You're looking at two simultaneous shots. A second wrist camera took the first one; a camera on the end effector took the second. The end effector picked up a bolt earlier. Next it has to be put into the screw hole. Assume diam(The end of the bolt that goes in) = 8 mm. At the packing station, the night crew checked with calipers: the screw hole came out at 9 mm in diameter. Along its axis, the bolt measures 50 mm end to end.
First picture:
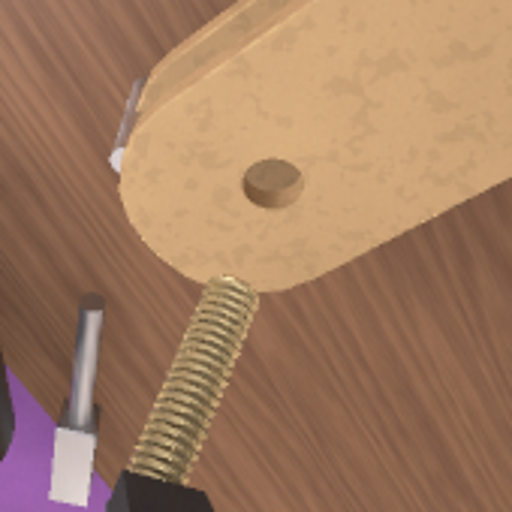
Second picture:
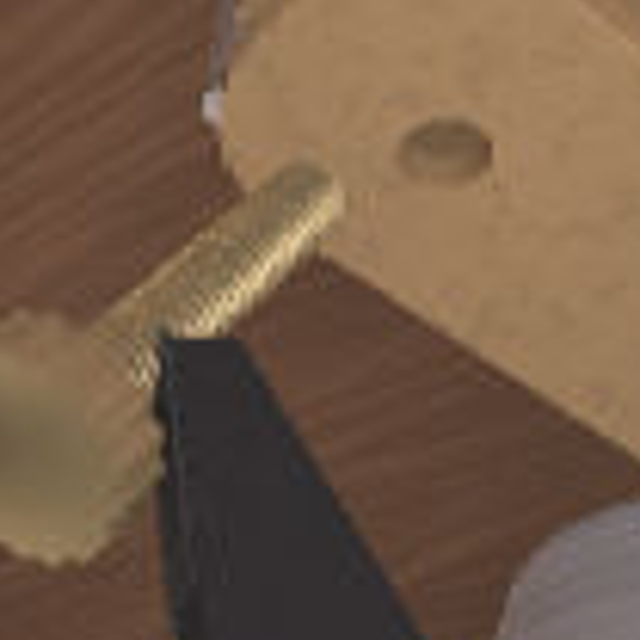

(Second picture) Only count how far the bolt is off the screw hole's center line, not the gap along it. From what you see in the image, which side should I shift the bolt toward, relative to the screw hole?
The right
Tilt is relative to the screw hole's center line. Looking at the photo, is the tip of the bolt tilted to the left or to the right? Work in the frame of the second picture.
To the right.
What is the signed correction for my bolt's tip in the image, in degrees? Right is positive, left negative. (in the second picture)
-22°
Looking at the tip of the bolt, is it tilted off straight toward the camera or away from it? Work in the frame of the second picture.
Away
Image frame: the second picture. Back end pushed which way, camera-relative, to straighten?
Away from the camera.
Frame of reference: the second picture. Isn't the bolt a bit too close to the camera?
Yes
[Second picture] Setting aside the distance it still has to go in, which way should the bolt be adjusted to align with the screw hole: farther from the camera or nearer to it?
Farther
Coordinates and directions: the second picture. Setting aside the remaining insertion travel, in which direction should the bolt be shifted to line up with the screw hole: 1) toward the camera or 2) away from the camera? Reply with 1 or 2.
2
